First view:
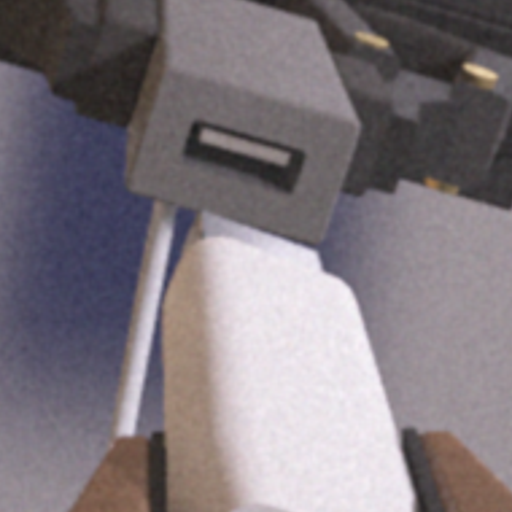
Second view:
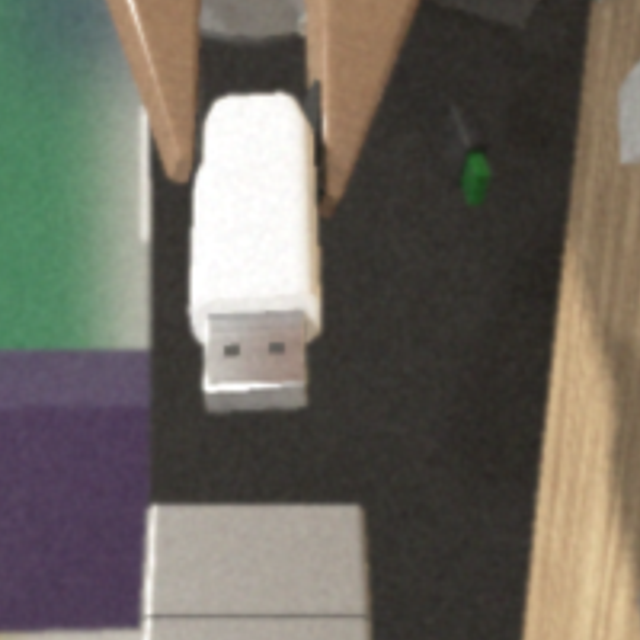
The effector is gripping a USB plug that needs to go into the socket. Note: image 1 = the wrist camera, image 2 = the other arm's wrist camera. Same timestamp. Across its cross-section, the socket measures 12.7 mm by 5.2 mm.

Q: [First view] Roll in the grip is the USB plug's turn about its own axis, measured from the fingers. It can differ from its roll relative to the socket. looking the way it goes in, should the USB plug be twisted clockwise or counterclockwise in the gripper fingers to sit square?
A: counterclockwise
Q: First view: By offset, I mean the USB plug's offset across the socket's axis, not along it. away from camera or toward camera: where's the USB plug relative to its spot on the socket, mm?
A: away from camera, 1.7 mm
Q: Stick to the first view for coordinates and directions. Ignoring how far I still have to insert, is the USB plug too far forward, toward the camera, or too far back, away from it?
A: It's too far back.
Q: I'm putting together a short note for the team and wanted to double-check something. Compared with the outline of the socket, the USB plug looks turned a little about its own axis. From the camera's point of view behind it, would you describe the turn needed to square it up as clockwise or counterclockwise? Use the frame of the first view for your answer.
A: Counterclockwise
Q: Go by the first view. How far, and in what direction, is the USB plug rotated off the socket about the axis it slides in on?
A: 4 degrees clockwise
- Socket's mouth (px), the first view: (242, 157)
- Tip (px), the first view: (250, 252)
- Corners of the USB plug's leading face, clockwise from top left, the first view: (199, 208), (319, 252), (300, 295), (181, 251)
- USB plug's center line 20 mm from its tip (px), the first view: (266, 350)
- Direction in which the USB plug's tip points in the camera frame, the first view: [-0.02, -0.16, 0.99]
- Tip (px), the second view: (256, 398)
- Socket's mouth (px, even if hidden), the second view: (255, 541)
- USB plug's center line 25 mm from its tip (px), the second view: (256, 248)
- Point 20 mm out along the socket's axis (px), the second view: (255, 396)
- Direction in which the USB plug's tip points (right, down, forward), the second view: [0.00, 0.83, -0.56]
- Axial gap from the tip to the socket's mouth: 21.2 mm
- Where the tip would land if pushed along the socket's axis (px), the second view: (256, 550)
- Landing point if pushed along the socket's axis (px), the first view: (237, 173)
